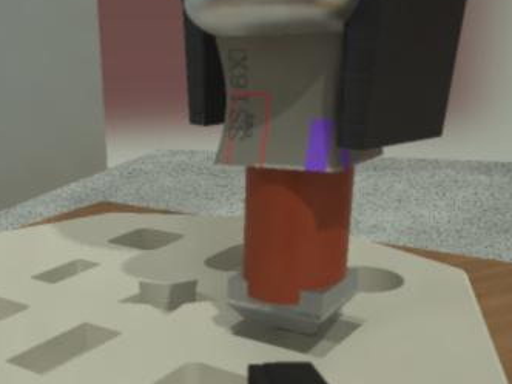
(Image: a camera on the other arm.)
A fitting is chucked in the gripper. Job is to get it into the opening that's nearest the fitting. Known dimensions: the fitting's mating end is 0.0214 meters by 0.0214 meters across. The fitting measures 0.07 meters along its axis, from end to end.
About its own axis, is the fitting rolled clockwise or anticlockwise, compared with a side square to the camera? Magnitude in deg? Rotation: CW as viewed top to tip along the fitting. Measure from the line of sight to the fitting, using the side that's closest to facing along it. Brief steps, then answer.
Across its tip, its midline runs from [262, 311] to [323, 323]
Square to the camera, that would run from [259, 315] to [325, 319]
So it's rolled about 22° clockwise
Final answer: clockwise, 22 deg
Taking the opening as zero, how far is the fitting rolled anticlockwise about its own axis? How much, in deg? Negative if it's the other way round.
4
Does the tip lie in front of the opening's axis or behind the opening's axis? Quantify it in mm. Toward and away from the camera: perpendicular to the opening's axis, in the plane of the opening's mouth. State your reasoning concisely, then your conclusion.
Tip at [291, 317], opening at [296, 325]
Gap along the axis ≈ 2.6 mm
Pushed straight in, it lands at [291, 328]
Its miss has a component of 2.8 px toward the viewer
Scale that way ≈ 1.77 px/mm
Offset = 2.8 / 1.77 = 1.6 mm
Final answer: in front, 1.6 mm
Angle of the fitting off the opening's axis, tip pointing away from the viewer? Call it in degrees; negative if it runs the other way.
-3
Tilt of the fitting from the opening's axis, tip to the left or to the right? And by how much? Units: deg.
left, 1 deg
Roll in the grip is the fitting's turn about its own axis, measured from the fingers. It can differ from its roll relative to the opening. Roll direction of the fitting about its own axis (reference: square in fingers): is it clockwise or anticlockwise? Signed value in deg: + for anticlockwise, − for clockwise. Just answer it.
24
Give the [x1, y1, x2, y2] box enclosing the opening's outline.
[228, 301, 362, 355]
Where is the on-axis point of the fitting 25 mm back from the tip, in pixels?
[297, 206]
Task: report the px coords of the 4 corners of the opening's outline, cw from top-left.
[228, 331], [276, 301], [362, 320], [319, 355]
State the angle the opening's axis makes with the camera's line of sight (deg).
67 deg
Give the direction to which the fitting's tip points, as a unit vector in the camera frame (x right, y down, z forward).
[0.02, 0.94, 0.34]
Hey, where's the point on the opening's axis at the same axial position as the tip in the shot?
[296, 315]
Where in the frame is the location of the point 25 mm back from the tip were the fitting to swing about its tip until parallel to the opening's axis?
[296, 207]
